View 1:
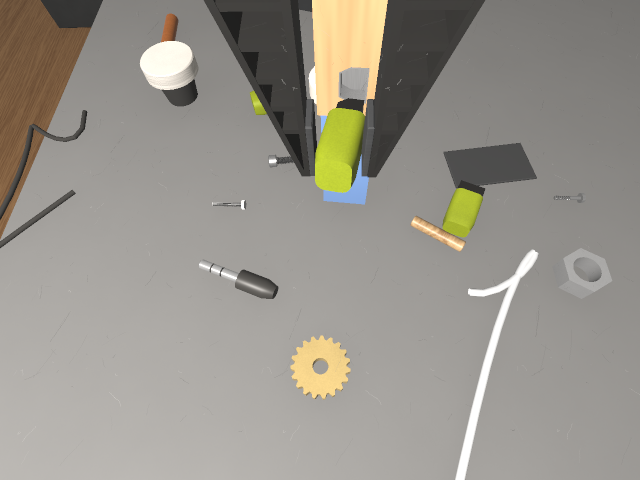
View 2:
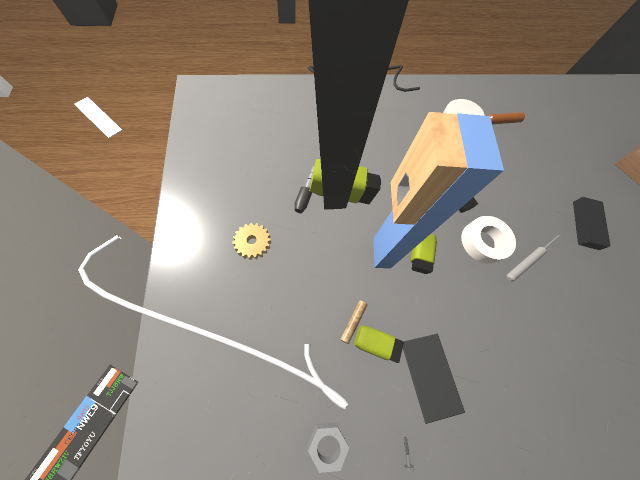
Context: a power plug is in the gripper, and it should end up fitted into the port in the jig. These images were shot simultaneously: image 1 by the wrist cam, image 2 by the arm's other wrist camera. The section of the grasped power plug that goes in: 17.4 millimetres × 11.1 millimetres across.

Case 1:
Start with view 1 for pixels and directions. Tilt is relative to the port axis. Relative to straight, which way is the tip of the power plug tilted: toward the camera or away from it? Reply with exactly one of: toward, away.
away

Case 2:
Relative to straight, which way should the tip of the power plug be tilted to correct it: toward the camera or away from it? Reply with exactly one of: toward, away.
toward
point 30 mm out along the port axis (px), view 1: (347, 137)
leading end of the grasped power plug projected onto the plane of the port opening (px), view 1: (352, 90)
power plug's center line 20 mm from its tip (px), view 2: (341, 181)
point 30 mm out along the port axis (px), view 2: (350, 184)
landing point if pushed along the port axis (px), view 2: (401, 190)
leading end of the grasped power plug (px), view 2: (375, 189)
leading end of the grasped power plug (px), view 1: (349, 115)
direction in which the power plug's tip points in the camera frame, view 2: [0.98, 0.19, 0.12]
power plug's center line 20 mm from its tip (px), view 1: (341, 146)

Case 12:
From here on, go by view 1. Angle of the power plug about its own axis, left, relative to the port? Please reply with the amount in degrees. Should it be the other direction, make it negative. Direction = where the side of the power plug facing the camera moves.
0
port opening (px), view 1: (353, 85)
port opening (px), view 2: (402, 188)

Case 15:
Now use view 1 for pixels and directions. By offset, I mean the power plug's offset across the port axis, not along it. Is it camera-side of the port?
No.

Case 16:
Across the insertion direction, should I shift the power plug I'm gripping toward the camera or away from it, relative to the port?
I should shift it toward the camera.
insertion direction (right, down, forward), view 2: [1.00, 0.06, 0.05]

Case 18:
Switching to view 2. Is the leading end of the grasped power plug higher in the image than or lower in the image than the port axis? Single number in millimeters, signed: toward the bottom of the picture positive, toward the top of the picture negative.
1

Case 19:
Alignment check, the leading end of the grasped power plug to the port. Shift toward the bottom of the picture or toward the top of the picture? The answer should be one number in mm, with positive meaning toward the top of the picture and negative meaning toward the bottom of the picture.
1

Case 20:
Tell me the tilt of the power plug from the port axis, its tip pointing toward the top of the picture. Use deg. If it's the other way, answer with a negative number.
-8

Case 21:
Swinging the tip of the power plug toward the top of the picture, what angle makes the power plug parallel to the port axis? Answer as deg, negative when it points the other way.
8
